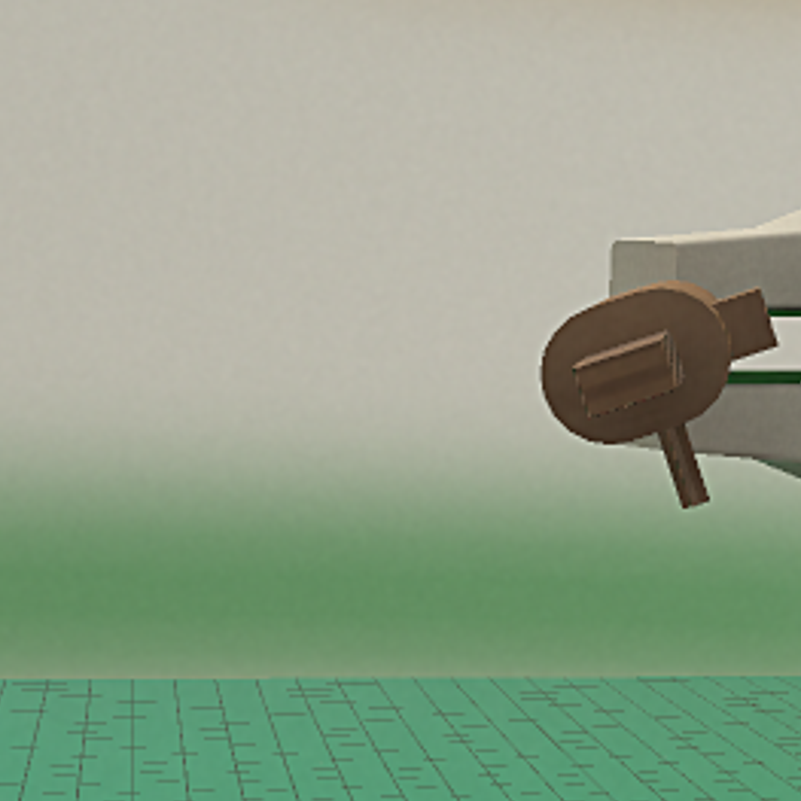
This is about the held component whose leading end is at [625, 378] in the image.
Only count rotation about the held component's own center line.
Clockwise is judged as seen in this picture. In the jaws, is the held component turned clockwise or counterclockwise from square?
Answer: counterclockwise
